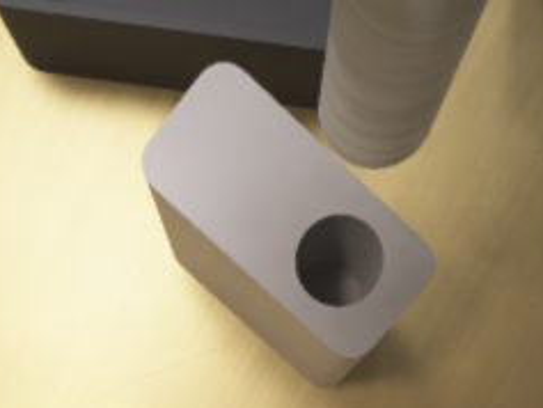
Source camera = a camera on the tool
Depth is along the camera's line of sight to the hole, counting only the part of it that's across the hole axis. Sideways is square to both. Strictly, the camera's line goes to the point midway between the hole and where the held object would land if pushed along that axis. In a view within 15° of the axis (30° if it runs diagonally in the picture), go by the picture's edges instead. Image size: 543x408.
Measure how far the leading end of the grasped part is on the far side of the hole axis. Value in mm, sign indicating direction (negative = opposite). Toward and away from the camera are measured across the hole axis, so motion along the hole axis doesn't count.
+9.3
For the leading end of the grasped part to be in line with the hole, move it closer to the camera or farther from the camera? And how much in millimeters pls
closer, 9.3 mm
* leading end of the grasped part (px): (376, 108)
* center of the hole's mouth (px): (339, 260)
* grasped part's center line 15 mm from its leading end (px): (396, 37)
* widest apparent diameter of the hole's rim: 93 px
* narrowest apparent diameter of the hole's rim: 88 px
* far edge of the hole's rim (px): (356, 217)
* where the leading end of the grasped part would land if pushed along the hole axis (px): (341, 211)
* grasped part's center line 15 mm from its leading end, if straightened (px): (399, 43)
